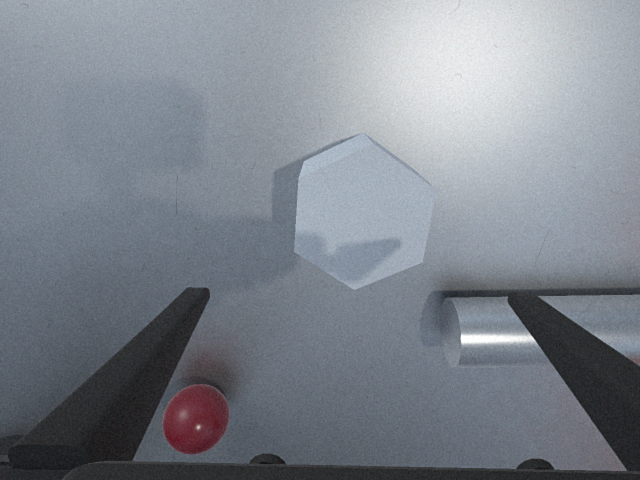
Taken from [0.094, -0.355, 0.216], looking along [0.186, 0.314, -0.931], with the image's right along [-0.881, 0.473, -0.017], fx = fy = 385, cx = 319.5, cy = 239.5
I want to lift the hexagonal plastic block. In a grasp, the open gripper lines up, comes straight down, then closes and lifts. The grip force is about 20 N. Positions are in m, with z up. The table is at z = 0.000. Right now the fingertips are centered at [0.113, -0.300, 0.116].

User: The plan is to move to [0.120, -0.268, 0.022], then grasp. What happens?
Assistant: It slips out as the fingers close.

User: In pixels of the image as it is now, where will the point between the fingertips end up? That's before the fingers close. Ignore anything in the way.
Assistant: [358, 261]

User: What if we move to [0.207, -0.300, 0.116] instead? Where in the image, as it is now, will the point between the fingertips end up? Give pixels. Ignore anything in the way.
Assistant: [109, 408]

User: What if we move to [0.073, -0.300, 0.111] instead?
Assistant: [480, 230]

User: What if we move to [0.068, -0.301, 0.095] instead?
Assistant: [475, 205]
